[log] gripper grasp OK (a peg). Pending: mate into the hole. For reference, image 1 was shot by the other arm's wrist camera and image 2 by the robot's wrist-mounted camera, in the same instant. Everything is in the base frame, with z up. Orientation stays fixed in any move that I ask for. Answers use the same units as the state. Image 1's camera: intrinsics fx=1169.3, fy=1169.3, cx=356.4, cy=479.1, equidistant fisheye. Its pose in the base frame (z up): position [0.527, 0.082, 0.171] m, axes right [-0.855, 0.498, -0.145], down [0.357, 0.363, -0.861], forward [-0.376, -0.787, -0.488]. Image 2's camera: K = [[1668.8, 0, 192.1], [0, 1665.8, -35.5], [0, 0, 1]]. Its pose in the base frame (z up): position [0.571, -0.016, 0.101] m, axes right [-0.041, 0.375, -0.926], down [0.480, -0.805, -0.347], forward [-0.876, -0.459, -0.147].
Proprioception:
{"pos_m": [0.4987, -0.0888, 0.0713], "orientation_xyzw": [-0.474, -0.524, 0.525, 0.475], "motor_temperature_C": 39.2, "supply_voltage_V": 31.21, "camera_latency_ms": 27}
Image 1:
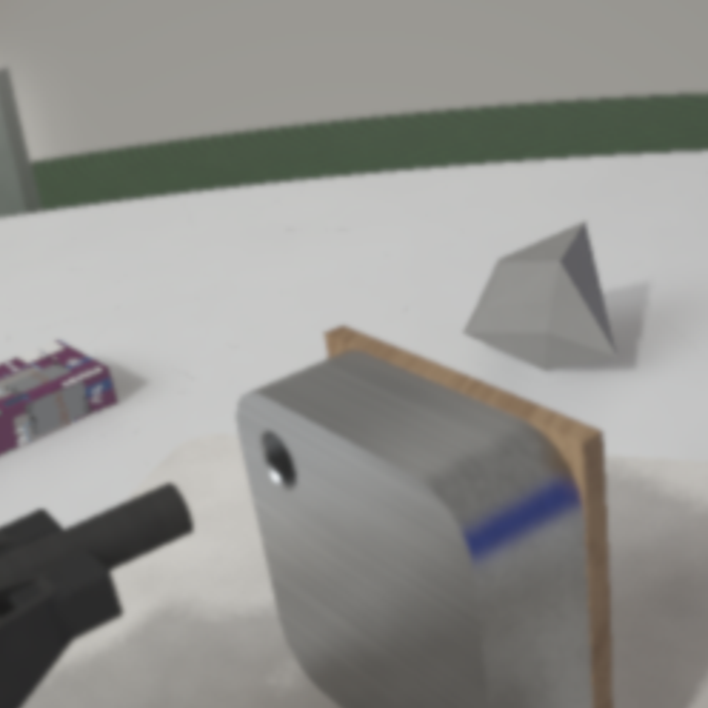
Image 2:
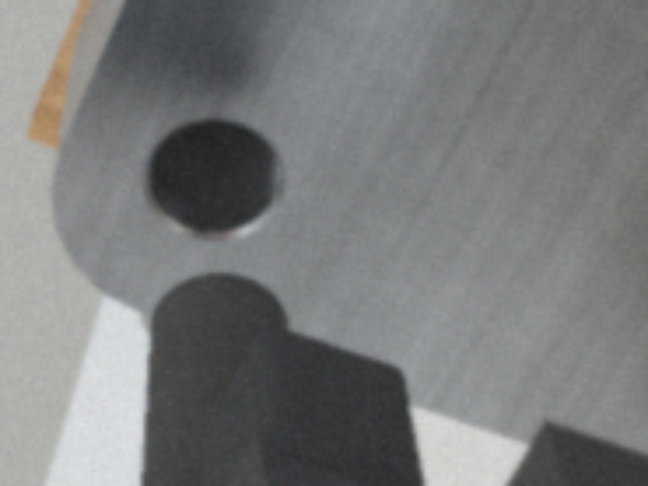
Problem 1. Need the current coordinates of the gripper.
[0.4987, -0.0888, 0.0713]
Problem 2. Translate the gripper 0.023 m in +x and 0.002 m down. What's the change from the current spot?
[0.0230, 0.0000, -0.0020]
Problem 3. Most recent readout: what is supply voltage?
31.21 V
